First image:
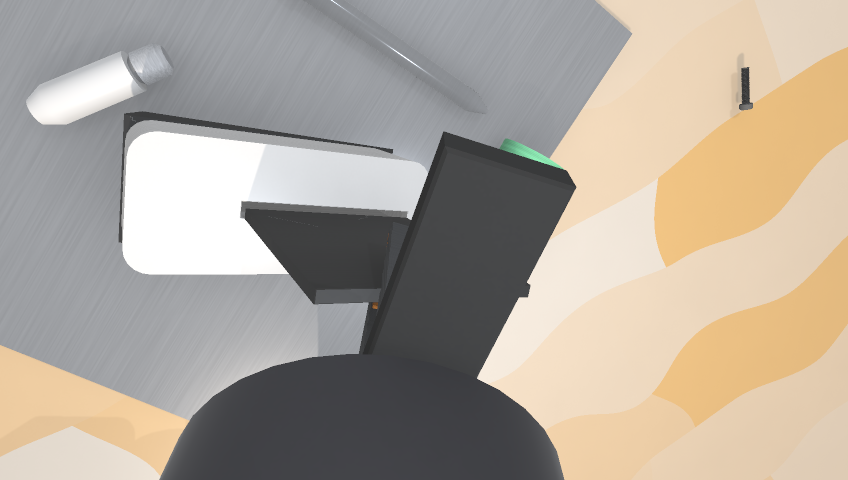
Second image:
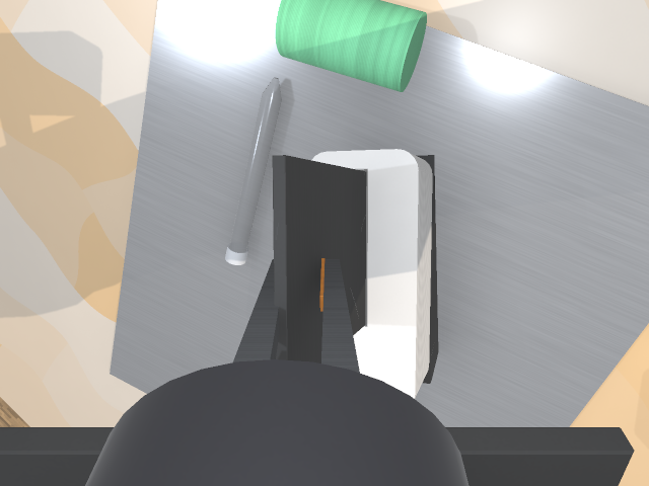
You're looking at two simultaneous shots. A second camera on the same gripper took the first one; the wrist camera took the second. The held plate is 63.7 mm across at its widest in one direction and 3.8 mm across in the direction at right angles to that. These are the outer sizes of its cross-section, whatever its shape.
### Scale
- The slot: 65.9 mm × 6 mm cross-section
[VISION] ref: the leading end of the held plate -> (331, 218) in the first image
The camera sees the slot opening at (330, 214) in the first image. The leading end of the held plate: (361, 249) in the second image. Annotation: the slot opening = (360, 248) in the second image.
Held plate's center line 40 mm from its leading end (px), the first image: (374, 249)
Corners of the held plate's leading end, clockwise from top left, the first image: (245, 208), (406, 217), (404, 226), (244, 218)
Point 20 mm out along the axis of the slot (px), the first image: (349, 228)
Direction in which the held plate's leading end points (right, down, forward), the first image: [-0.48, -0.27, 0.84]
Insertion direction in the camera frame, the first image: [-0.48, -0.27, 0.84]
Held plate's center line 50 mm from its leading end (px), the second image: (318, 263)
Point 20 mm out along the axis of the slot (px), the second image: (345, 253)
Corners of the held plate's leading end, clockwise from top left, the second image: (357, 171), (366, 171), (365, 324), (357, 324)
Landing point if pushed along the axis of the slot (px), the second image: (362, 248)
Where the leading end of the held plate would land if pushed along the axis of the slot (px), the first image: (330, 217)

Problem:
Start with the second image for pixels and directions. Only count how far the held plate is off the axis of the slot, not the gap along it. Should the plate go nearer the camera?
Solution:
No

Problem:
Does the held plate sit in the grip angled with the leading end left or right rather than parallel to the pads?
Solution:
Right

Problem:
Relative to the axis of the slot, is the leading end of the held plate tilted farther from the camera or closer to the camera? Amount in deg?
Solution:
0 degrees

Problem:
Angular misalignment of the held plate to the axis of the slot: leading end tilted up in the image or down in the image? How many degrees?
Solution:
0 degrees
